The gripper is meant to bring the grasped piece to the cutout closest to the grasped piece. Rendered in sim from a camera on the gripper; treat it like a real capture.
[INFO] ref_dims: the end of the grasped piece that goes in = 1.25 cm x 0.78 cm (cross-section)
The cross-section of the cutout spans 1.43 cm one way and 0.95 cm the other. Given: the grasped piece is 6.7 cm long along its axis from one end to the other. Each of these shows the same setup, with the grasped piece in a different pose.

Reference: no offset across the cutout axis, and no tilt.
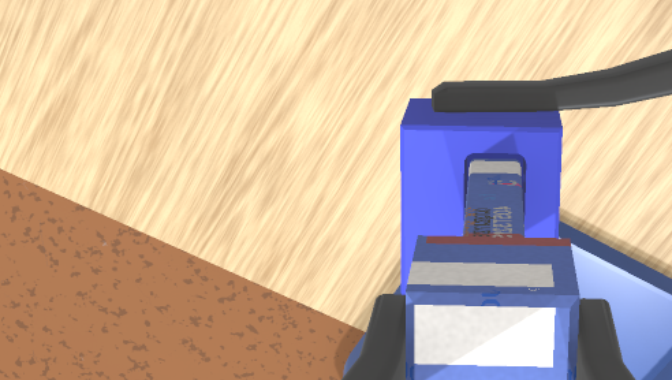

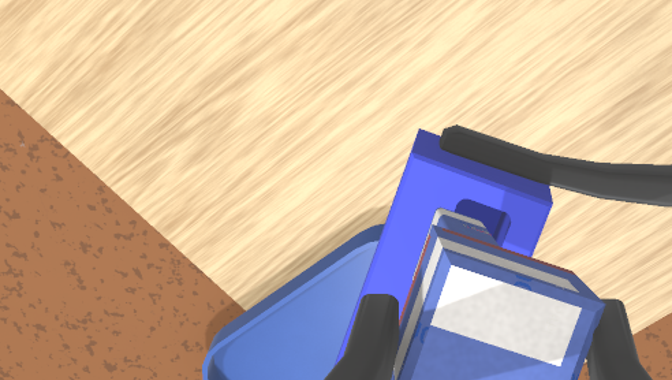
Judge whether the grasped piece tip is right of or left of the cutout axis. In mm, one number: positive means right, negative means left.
-3.9

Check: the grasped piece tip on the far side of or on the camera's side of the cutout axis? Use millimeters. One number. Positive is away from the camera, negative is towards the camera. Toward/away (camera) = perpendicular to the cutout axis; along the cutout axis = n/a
-2.2
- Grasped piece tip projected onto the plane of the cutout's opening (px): (449, 230)

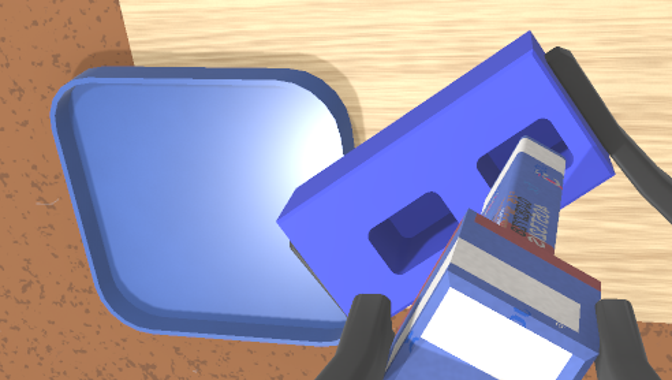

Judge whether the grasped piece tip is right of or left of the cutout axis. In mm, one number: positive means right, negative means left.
-0.1

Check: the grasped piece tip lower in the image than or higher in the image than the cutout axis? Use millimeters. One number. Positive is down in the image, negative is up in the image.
-0.2
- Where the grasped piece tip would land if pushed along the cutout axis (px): (524, 161)

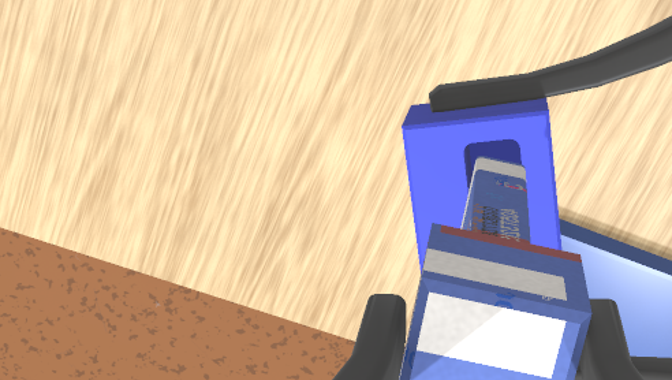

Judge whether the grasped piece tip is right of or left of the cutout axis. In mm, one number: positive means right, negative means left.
-0.2

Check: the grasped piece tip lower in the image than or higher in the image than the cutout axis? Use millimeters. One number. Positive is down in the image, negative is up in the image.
-1.6
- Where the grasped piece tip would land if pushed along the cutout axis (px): (493, 173)

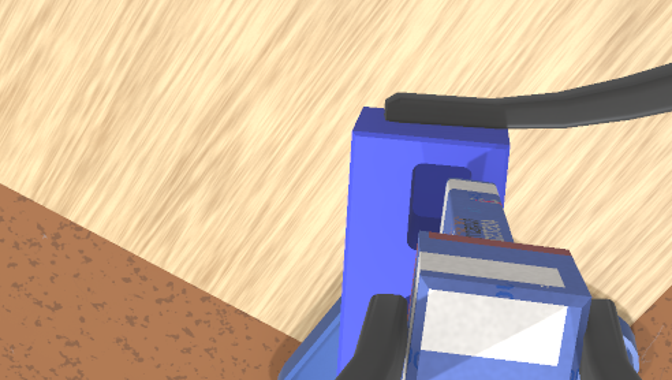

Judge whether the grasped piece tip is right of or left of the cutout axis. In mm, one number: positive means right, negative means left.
+4.3

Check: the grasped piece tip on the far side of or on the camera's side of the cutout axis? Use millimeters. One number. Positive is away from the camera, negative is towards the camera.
+0.4
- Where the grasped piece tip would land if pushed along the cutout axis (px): (466, 212)

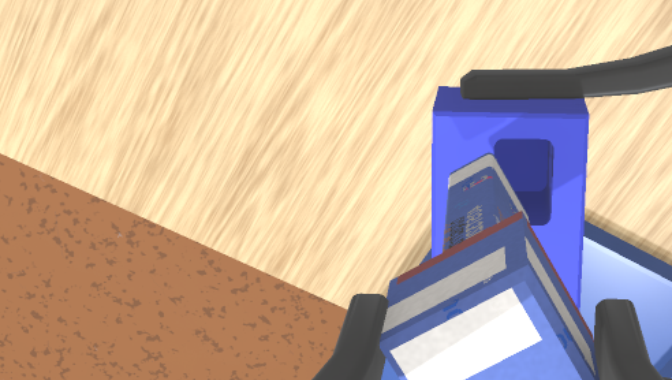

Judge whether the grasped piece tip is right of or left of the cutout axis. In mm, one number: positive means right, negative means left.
-5.3

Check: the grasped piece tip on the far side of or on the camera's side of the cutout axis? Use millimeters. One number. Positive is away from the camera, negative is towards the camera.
+0.3
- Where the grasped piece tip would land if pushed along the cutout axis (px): (489, 184)

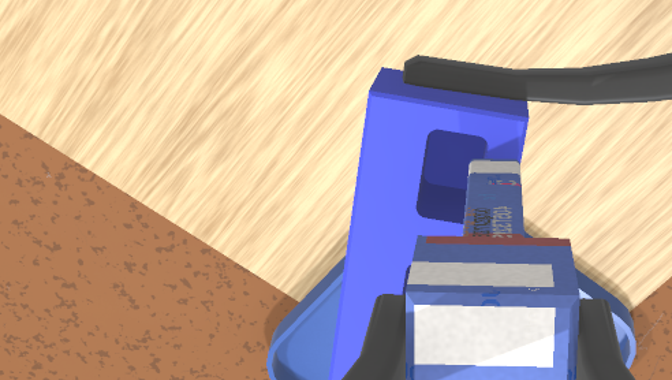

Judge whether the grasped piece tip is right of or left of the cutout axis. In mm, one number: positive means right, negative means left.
+6.8

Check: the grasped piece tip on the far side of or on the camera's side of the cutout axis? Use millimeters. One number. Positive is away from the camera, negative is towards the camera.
+2.4
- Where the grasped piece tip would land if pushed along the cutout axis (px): (494, 196)

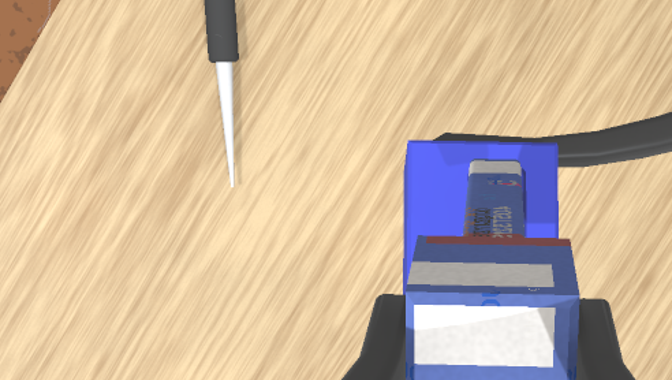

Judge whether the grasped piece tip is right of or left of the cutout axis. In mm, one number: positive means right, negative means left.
-1.5

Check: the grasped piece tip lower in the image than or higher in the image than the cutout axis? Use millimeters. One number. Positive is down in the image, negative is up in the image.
+0.8
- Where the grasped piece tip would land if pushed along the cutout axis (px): (488, 211)
